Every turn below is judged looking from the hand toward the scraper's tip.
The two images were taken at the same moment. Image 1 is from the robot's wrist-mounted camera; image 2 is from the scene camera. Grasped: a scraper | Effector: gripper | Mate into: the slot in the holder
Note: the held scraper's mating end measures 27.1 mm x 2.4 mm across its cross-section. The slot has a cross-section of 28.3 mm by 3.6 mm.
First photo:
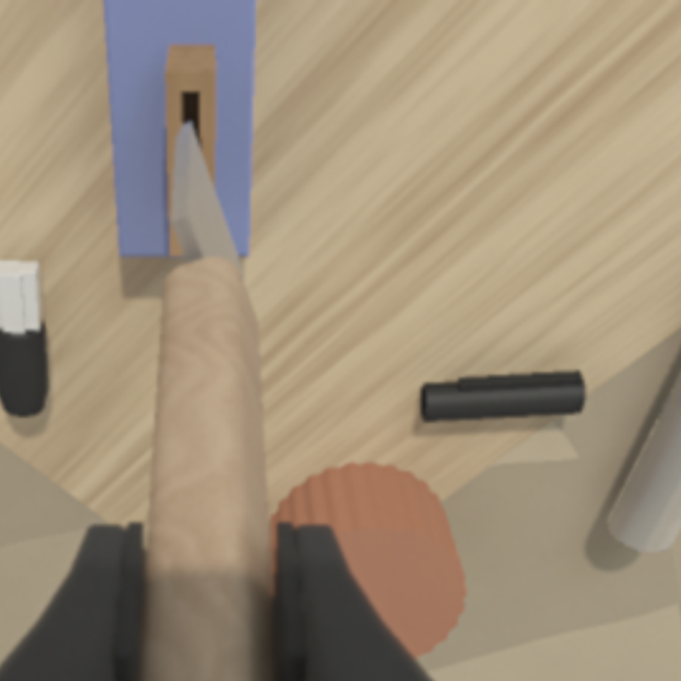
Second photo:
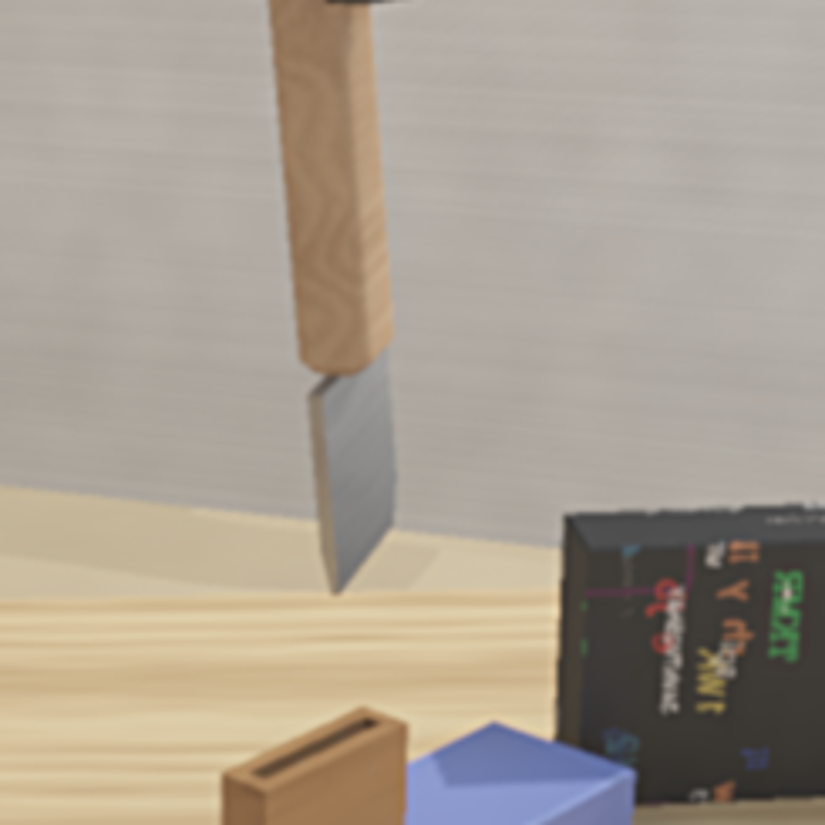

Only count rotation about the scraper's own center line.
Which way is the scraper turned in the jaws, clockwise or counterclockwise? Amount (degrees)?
Counterclockwise, 19°

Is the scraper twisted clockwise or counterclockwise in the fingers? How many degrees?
Counterclockwise, 19°

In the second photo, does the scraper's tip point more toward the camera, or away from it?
Away
